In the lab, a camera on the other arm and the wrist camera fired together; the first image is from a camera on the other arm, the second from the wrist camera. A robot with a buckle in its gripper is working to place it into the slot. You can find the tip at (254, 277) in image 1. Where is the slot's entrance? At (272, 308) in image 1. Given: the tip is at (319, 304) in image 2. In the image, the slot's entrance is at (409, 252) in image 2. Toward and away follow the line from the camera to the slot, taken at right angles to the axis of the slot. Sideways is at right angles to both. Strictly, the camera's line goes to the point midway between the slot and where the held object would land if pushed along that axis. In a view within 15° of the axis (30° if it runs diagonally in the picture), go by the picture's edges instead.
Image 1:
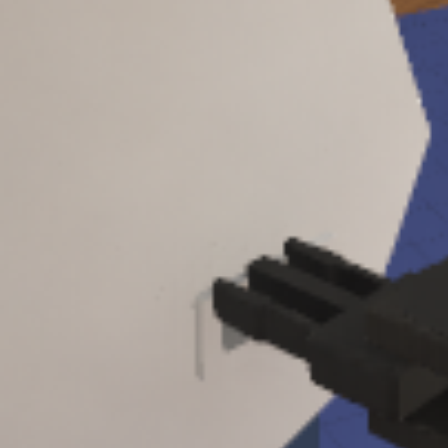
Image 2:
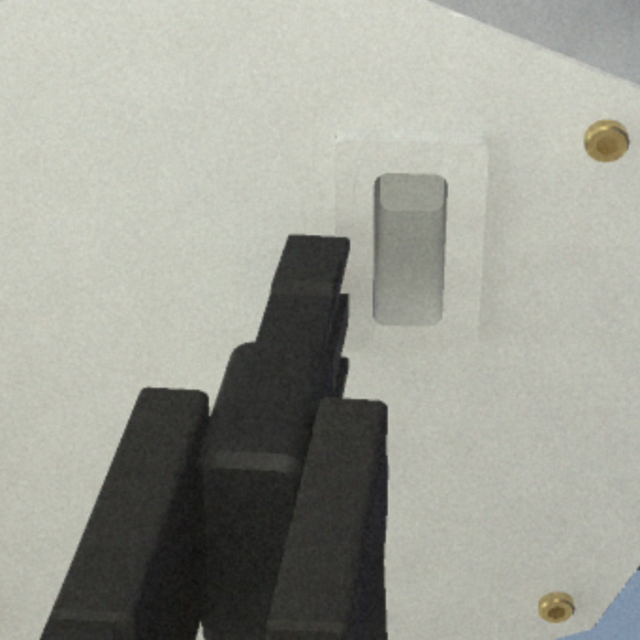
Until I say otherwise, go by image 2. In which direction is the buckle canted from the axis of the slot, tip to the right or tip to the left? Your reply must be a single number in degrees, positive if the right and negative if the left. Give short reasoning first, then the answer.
Tip at (319, 304)
30 mm back along its center line: (268, 497)
If it were straight, that would be at (295, 515)
The difference has a component of 27.8 px to the left
At about 11.05 px/mm, that's 27.8 / 11.05 = 2.5 mm
Its back end leans asin(2.5 / 30) = 5° that way, so its tip points to the right
Answer: +5

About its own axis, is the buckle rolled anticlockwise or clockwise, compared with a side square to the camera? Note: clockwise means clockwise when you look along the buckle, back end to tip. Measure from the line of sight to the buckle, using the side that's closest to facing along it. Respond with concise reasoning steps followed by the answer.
Across its tip, its midline runs from (288, 302) to (349, 306)
Square to the camera, that would run from (289, 297) to (348, 311)
So it's rolled about 12° anticlockwise
Answer: anticlockwise

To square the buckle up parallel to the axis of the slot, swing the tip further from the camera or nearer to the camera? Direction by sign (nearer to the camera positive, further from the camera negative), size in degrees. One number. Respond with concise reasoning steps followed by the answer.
If it were straight, the buckle would be seen about 41° from end-on
It's seen about 37° from end-on
Its back end leans 41 - 37 = 4° nearer to the camera, so its tip points further from the camera
Answer: +4

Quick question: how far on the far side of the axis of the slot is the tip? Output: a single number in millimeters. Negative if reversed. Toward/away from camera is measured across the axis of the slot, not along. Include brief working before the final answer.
Image 2: tip at (319, 304), slot at (409, 252)
Image 1: tip at (254, 277), slot at (272, 308)
Let g be the gap along the axis, d the offset away from image 2's camera, and s the offset to the right in image 2
s ≈ -9.3 mm
In image 2 it looks 5.8 mm out along the axis: 0.62 g + 0.78 d + 0.03 s = 5.8
In image 1 it looks -5.0 mm out along the axis: 0.8 g - 0.44 d + 0.41 s = -5.0
Solving: g = 2.0 mm, d = 6.2 mm
Answer: +6.2
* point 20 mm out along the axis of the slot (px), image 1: (359, 365)
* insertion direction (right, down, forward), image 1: [-0.65, -0.41, 0.64]
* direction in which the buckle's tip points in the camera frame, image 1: [-0.70, -0.32, 0.64]
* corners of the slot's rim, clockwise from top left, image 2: (374, 172), (448, 174), (442, 326), (372, 325)
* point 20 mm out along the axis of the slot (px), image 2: (404, 379)
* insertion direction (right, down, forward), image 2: [-0.10, -0.54, 0.84]
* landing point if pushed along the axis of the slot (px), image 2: (320, 292)
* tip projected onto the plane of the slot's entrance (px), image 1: (245, 271)

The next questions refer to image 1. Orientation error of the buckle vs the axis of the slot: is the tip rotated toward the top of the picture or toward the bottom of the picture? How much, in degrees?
down, 6 degrees

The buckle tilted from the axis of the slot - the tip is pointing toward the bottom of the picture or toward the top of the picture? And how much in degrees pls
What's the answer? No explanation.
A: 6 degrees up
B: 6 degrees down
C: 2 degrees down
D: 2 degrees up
B

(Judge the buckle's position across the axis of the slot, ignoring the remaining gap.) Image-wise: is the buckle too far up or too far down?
Too far up

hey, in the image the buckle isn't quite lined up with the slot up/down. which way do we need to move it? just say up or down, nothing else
down
